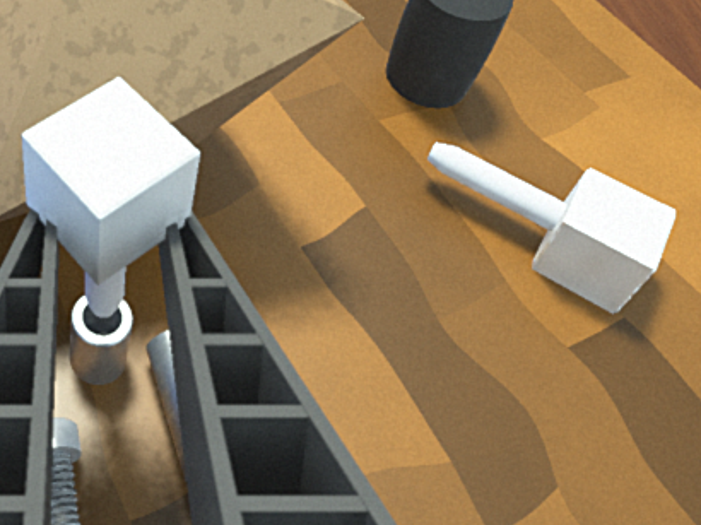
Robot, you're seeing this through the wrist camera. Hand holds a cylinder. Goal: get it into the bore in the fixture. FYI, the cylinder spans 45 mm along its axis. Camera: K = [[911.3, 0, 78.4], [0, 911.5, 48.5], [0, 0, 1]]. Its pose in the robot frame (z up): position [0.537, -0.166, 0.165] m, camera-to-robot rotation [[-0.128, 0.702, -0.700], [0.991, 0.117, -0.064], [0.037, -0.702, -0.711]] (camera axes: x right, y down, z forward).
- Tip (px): [103, 306]
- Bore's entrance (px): [102, 316]
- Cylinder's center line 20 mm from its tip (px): [106, 242]
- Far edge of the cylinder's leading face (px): [104, 295]
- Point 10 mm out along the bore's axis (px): [105, 288]
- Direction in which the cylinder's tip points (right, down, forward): [0.00, 0.69, 0.72]
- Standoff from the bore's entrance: 9 mm
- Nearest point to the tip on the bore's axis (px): [104, 292]
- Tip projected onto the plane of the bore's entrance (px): [100, 330]
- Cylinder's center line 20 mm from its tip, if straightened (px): [110, 241]
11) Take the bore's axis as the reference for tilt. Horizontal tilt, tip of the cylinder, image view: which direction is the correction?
Left
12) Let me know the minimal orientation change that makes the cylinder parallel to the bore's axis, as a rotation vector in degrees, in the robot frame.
[-2, -1, 0]
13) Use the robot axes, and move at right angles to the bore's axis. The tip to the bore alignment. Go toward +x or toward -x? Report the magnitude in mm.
3 mm -x
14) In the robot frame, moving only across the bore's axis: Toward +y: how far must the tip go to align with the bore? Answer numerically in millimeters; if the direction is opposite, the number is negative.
0
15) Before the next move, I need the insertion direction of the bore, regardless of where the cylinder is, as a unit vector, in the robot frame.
[0.00, 0.00, -1.00]
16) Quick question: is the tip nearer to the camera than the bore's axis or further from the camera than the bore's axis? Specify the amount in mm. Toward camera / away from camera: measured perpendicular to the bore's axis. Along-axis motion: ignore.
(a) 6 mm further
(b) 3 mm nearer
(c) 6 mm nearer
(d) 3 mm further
b
